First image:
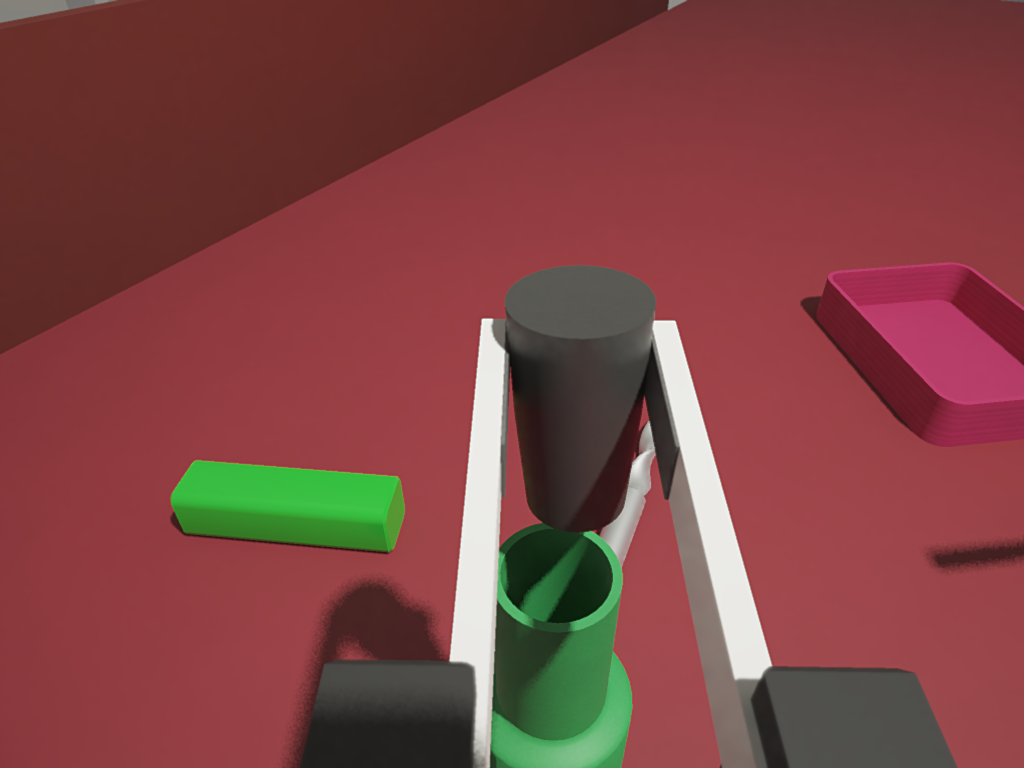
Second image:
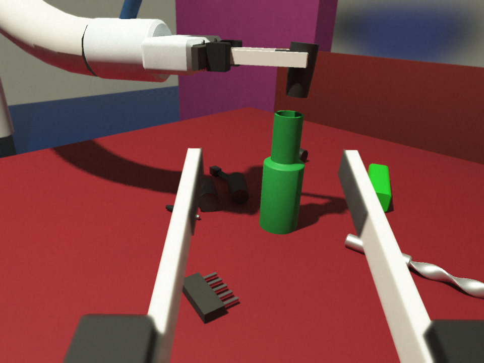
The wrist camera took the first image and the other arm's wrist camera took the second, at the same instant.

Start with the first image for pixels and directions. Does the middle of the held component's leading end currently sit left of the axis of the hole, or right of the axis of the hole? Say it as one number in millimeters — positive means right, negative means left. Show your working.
Tip at (575, 495), hole at (556, 572)
Gap along the axis ≈ 17.7 mm
Pushed straight in, it lands at (571, 552)
Its miss has a component of 14.3 px right
Scale that way ≈ 4.83 px/mm
Offset = 14.3 / 4.83 = 3.0 mm
=> 3.0

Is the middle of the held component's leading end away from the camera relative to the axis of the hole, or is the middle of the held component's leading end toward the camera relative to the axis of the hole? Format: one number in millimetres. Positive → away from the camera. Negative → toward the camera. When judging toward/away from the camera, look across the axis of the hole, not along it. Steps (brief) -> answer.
The first image: tip at (575, 495), hole at (556, 572)
The second image: tip at (296, 95), hole at (289, 114)
Let g be the gap along the axis, d the offset away from the first image's camera, and s the offset to the right in the first image
s ≈ 3.0 mm
In the first image it looks 14.8 mm out along the axis: 0.59 g + 0.81 d - 0.01 s = 14.8
In the second image it looks 16.3 mm out along the axis: 0.97 g - 0.04 d - 0.23 s = 16.3
Solving: g = 17.7 mm, d = 5.4 mm
=> 5.4

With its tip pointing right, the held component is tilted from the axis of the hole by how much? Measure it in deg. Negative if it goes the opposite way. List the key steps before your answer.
Tip at (575, 495)
30 mm back along its center line: (578, 368)
If it were straight, that would be at (583, 373)
The difference has a component of 5.6 px left
At about 5.94 px/mm, that's 5.6 / 5.94 = 0.9 mm
Its tail end leans asin(0.9 / 30) = 2° that way, so its tip points right
=> 2

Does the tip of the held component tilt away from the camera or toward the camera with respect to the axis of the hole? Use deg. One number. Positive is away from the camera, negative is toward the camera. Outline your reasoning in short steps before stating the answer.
Tip at (575, 495)
30 mm back along its center line: (578, 368)
If it were straight, that would be at (583, 373)
The difference has a component of 5.1 px away from the camera
At about 3.6 px/mm, that's 5.1 / 3.6 = 1.4 mm
Its tail end leans asin(1.4 / 30) = 3° that way, so its tip points toward the camera
=> -3
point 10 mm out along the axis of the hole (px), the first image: (557, 541)
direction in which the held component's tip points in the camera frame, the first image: [0.03, 0.81, 0.58]
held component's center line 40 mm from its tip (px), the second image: (304, 47)
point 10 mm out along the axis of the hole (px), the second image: (290, 103)
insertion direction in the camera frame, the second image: [-0.04, 0.91, 0.42]
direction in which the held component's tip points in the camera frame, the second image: [-0.10, 0.91, 0.41]
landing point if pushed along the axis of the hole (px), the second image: (294, 115)

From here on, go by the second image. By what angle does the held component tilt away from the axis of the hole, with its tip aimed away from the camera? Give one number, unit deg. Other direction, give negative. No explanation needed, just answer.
-1
